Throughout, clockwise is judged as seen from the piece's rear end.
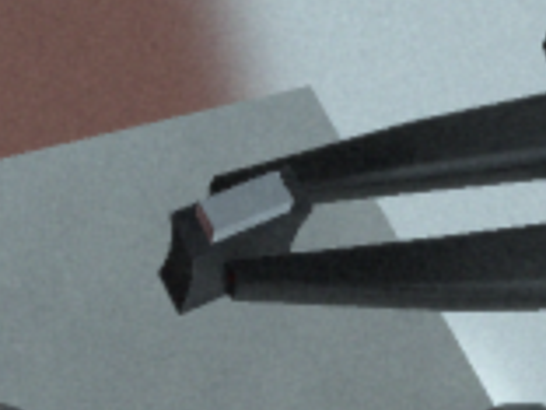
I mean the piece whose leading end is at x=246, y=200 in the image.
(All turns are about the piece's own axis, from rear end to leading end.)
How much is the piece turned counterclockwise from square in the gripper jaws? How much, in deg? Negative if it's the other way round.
-17
